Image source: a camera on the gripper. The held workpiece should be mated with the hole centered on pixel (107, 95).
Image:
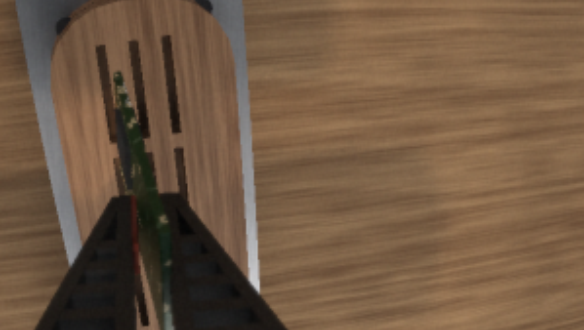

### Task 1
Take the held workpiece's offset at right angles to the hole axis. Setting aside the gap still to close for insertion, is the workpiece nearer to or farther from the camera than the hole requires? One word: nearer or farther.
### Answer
farther
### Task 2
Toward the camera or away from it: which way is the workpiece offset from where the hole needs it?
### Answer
Away
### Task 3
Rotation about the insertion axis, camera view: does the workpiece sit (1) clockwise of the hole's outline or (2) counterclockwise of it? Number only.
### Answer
1
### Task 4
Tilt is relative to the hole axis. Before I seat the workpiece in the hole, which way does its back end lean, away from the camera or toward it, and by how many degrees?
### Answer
Away from the camera, by 6 degrees.
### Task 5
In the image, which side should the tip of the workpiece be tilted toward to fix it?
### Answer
Right
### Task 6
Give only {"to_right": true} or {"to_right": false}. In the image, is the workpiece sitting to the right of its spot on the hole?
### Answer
{"to_right": true}
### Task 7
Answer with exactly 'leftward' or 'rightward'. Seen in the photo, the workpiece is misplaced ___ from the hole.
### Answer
rightward
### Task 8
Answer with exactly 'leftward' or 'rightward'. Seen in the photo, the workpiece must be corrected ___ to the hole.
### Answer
leftward
